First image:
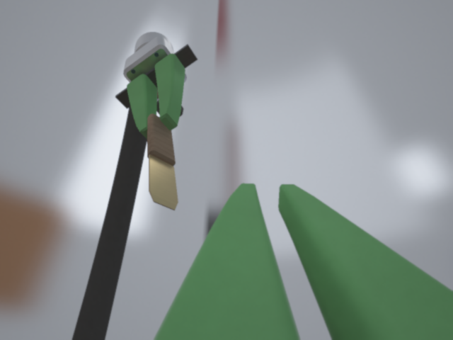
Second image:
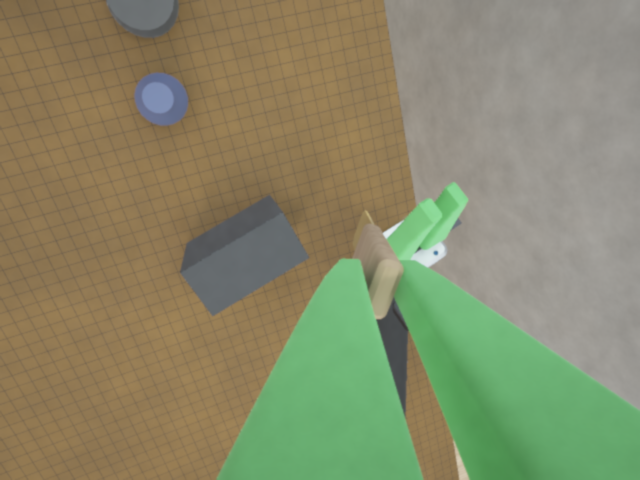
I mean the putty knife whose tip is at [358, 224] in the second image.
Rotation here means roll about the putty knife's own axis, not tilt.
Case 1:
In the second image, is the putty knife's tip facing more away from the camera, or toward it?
Away
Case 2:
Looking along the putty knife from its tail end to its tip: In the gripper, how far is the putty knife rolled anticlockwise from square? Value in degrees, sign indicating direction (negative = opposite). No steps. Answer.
-18
